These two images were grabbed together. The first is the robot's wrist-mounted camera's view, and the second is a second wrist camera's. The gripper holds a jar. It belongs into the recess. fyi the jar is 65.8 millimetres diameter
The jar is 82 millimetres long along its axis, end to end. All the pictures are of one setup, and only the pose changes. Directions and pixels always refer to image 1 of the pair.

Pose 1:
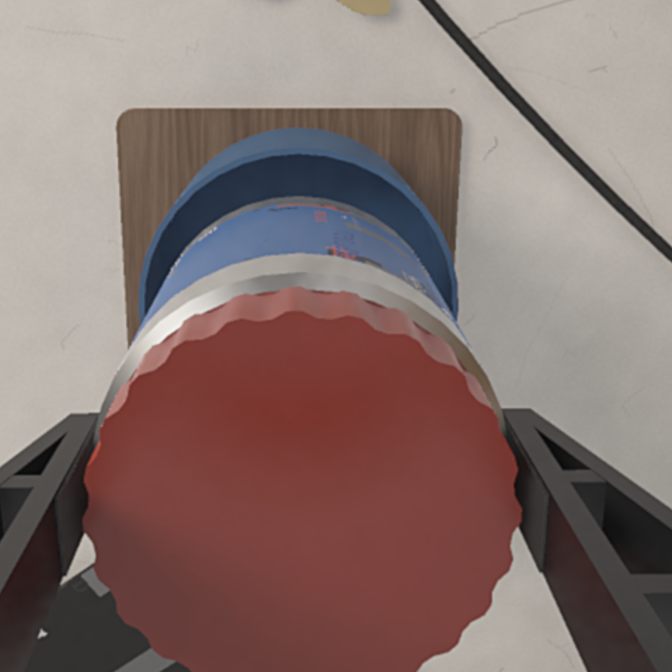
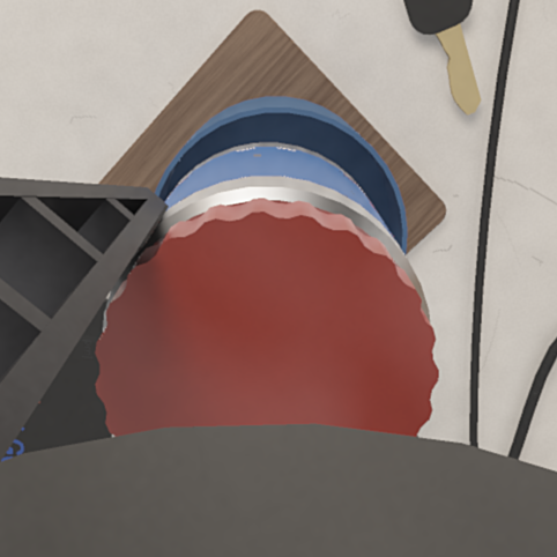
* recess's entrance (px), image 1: (298, 308)
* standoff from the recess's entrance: 8 mm

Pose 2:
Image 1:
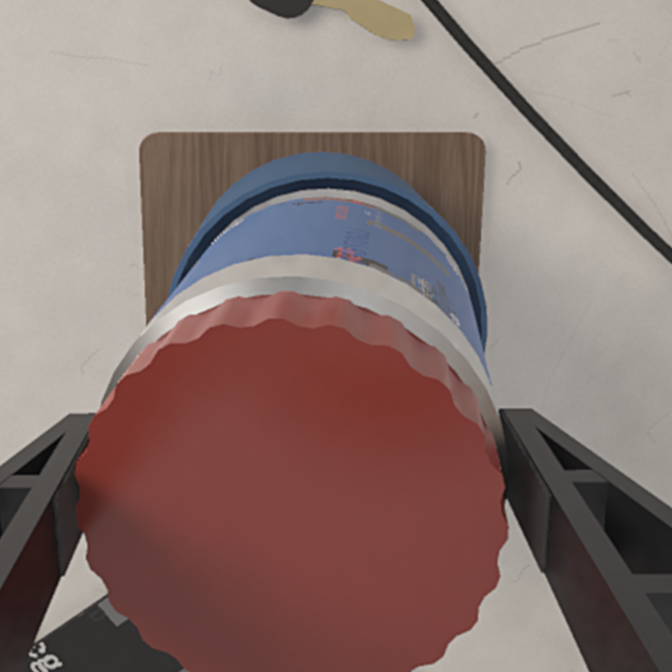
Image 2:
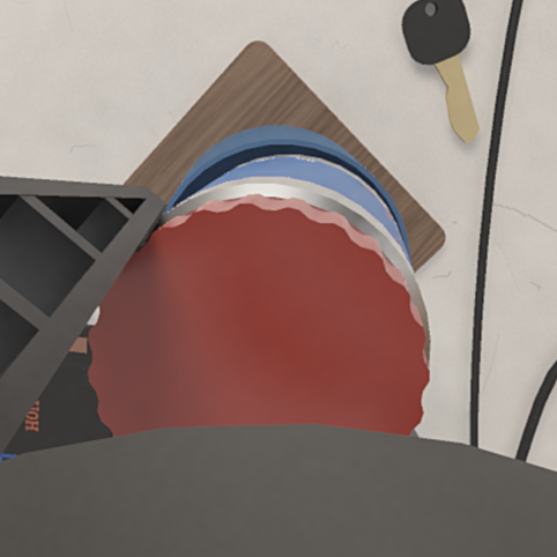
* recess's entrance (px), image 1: (325, 333)
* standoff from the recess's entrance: 5 mm

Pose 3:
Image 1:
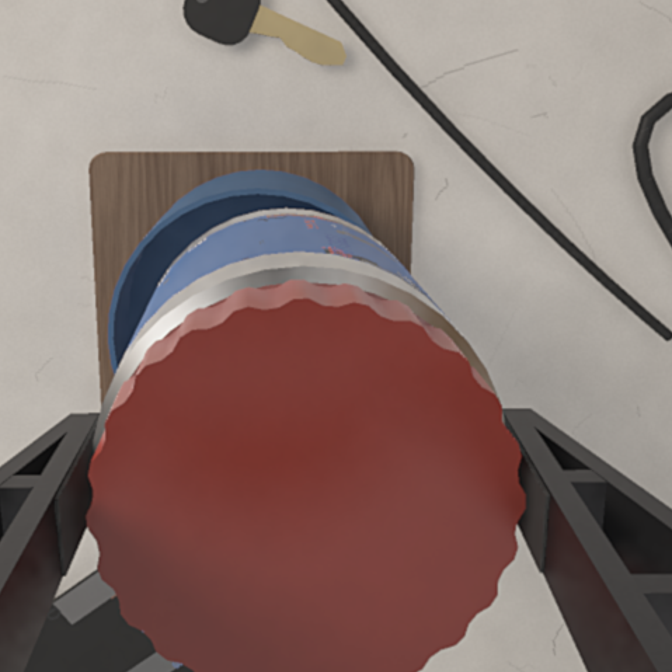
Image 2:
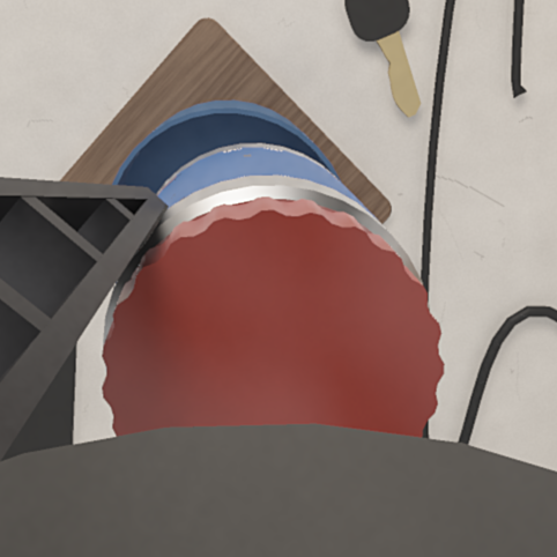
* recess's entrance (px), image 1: (258, 338)
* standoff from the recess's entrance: 19 mm
